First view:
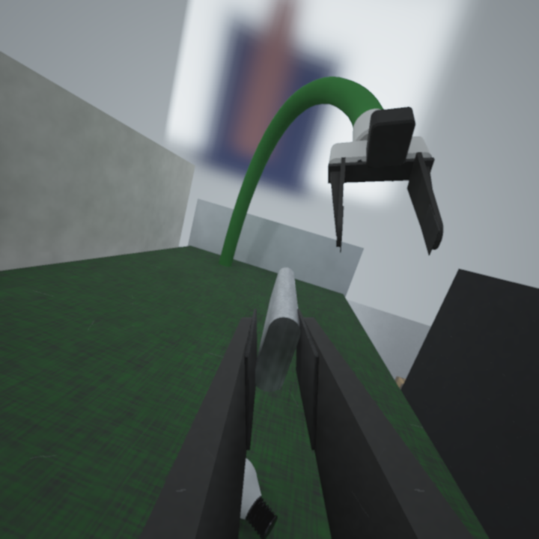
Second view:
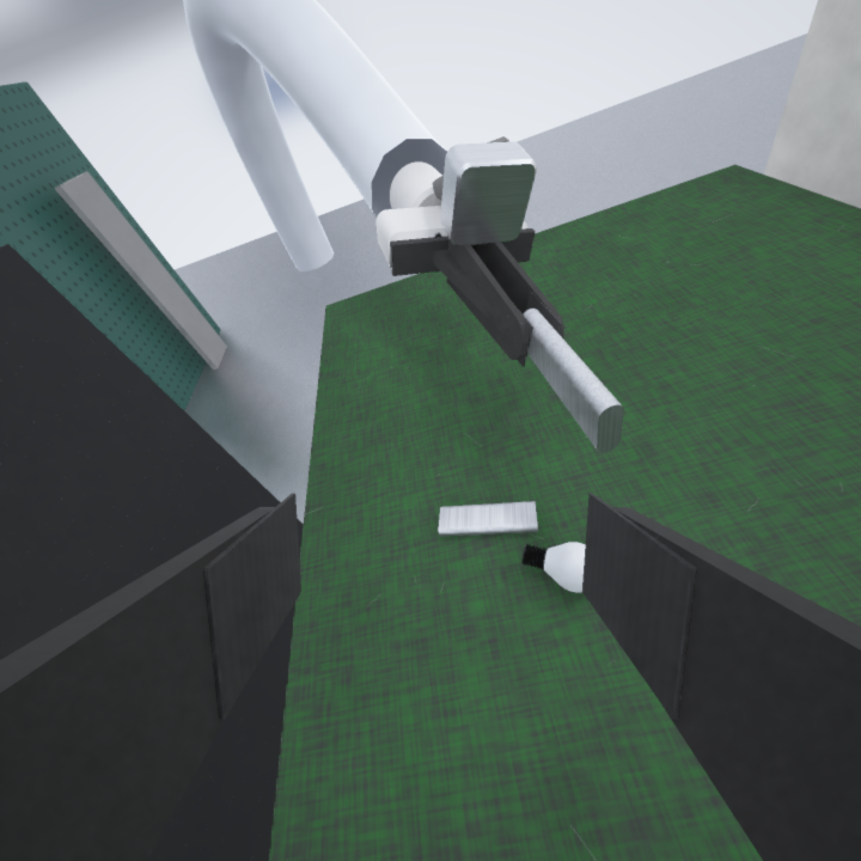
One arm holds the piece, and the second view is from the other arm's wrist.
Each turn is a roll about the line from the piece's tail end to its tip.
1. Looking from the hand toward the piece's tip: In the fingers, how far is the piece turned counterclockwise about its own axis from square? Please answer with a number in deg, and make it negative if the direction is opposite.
-16
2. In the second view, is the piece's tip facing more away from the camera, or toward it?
toward
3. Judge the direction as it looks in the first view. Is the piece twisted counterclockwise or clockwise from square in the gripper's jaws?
clockwise
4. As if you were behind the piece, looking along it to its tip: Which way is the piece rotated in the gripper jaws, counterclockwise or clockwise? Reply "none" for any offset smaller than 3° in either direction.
clockwise
